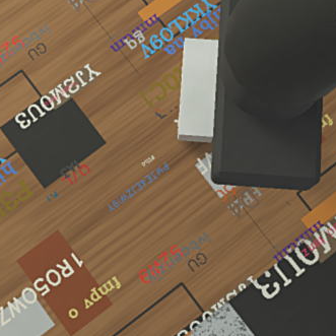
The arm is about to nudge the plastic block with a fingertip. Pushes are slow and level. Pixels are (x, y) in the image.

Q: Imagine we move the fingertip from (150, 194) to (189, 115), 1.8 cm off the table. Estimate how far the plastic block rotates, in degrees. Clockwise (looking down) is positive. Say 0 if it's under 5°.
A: 0

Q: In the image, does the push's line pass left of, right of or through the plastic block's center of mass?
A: Through it

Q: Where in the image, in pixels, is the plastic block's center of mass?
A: (198, 90)

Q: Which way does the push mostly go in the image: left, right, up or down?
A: up
